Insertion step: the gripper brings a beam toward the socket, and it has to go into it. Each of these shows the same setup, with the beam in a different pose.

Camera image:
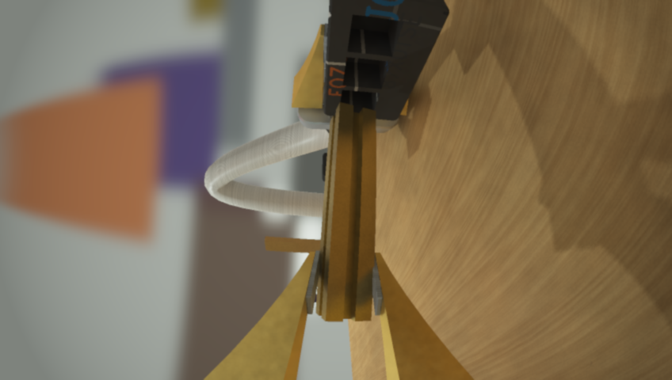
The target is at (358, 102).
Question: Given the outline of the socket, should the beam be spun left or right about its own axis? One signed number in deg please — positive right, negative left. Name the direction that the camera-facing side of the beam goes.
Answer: -12.1
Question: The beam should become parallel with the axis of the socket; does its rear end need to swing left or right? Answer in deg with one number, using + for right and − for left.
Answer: 2.1
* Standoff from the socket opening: 12 mm

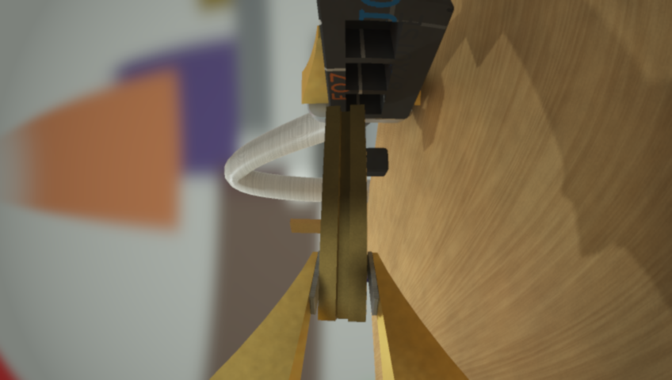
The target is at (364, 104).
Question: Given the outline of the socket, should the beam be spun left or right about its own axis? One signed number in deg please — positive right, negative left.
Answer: 5.3
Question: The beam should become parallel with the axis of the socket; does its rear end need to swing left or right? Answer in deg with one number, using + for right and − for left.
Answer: 0.4
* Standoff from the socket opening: 7 mm

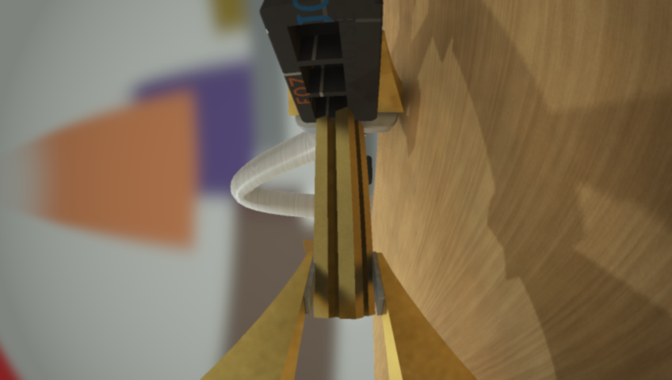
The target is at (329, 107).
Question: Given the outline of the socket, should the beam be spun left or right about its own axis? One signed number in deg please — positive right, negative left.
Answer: 25.5
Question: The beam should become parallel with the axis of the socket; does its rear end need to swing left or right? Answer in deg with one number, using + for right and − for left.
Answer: -2.2
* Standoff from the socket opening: 10 mm

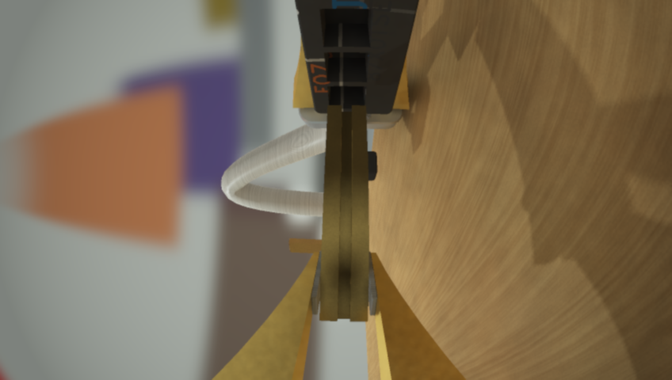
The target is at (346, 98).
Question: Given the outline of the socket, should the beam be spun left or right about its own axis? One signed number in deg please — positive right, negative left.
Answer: 0.0
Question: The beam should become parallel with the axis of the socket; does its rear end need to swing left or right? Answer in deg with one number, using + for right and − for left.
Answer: 0.0
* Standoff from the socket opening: 13 mm

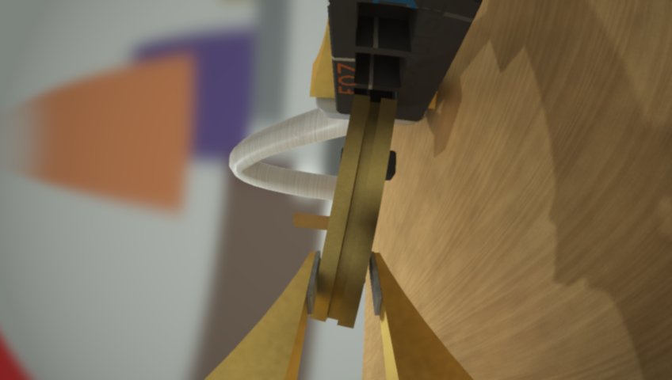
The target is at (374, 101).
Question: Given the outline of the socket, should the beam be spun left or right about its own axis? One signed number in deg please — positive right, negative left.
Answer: 5.6
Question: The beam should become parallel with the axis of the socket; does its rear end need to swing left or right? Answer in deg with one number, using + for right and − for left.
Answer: 6.2
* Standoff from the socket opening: 4 mm

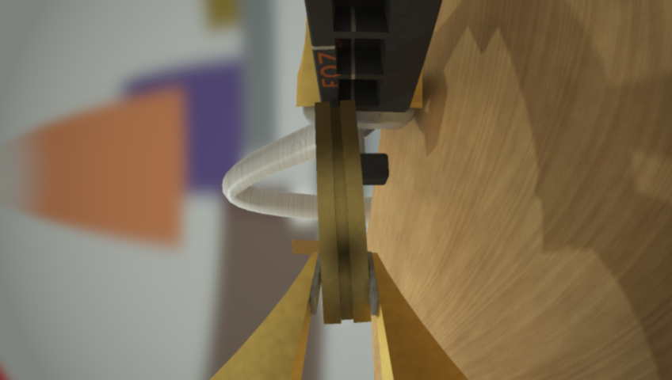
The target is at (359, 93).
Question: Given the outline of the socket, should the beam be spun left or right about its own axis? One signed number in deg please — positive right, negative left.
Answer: -0.7
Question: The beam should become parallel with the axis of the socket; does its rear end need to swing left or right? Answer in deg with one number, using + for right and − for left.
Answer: -4.3
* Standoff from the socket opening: 4 mm

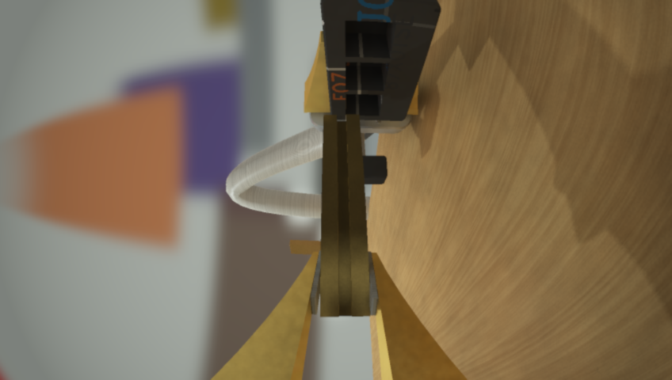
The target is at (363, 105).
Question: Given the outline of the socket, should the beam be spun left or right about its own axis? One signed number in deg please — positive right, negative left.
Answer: 0.0
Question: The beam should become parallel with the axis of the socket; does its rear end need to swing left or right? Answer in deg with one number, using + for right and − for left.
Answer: -2.2
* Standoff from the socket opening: 12 mm

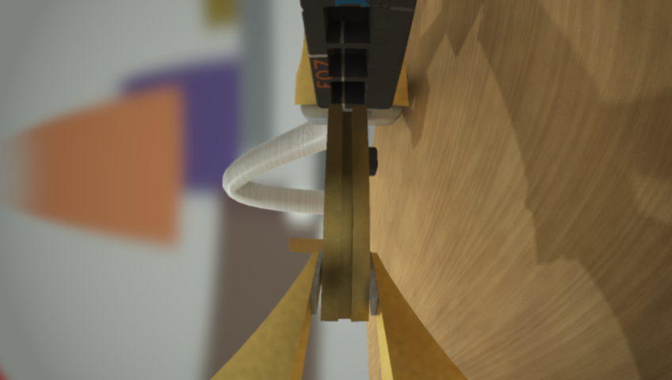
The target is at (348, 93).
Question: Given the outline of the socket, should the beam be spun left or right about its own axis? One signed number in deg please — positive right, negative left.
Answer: -2.9
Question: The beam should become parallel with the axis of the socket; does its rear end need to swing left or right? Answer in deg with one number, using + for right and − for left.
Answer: 0.0
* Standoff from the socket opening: 19 mm
